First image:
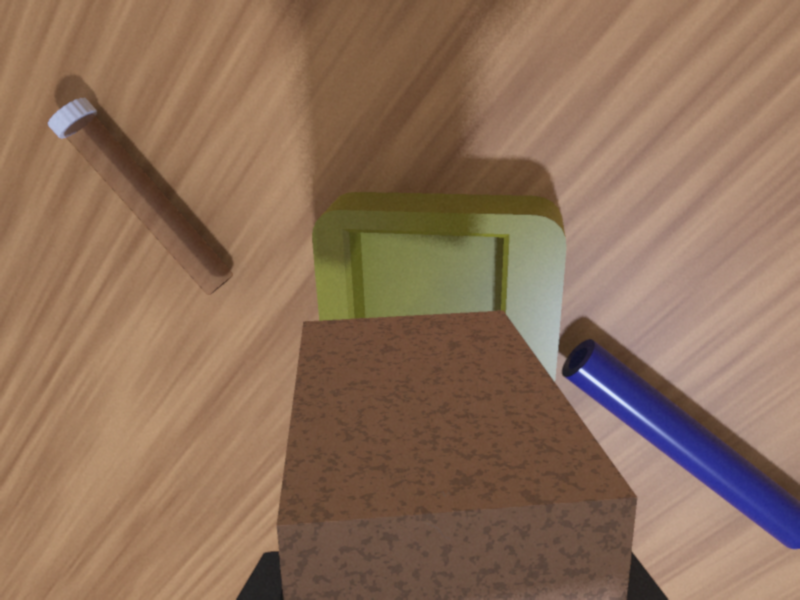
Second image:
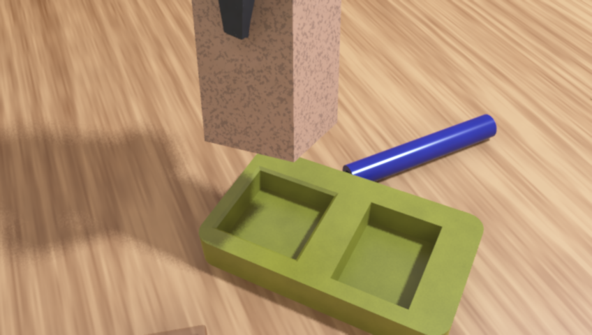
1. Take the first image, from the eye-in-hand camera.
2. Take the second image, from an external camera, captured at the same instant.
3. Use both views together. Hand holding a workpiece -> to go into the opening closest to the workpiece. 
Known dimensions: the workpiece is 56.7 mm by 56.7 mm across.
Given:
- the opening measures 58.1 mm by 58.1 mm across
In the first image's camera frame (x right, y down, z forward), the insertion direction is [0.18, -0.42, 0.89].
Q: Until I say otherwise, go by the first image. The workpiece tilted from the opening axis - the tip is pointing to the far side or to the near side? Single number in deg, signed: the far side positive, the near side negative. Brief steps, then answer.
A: Tip at (406, 405)
50 mm back along its center line: (429, 512)
If it were straight, that would be at (370, 531)
The difference has a component of 29.1 px to the near side
At about 3.29 px/mm, that's 29.1 / 3.29 = 8.8 mm
Its back end leans asin(8.8 / 50) = 10° that way, so its tip points to the far side
Answer: 10
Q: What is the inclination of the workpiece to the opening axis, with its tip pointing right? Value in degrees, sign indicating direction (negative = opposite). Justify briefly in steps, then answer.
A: Tip at (406, 405)
50 mm back along its center line: (429, 512)
If it were straight, that would be at (370, 531)
The difference has a component of 51.0 px right
At about 4.46 px/mm, that's 51.0 / 4.46 = 11.4 mm
Its back end leans asin(11.4 / 50) = 13° that way, so its tip points left
Answer: -13
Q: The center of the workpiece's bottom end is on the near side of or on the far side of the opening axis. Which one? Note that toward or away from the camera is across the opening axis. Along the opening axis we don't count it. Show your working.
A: The first image: tip at (406, 405), opening at (425, 307)
The second image: tip at (273, 131), opening at (276, 209)
Let g be the gap along the axis, d the offset away from the first image's camera, and s the offset to the right in the first image
s ≈ 3.7 mm
In the first image it looks 29.3 mm out along the axis: 0.46 g + 0.89 d - 0.01 s = 29.3
In the second image it looks 45.5 mm out along the axis: 0.65 g - 0.56 d + 0.51 s = 45.5
Solving: g = 66.1 mm, d = -1.2 mm
Answer: near side
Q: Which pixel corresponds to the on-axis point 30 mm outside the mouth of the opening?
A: (412, 345)
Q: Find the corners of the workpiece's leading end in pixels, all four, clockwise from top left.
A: (303, 321), (503, 310), (498, 480), (316, 494)
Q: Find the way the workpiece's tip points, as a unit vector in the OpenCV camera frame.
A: [-0.09, -0.32, 0.94]
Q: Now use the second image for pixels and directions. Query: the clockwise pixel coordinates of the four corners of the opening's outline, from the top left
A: (259, 168), (334, 194), (295, 258), (215, 226)
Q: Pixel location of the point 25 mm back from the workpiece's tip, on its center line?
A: (272, 91)
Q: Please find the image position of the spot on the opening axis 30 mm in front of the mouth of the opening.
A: (273, 178)
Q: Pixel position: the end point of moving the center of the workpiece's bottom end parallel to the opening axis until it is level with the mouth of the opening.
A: (279, 205)
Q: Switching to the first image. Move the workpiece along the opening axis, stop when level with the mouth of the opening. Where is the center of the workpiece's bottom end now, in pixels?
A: (435, 307)
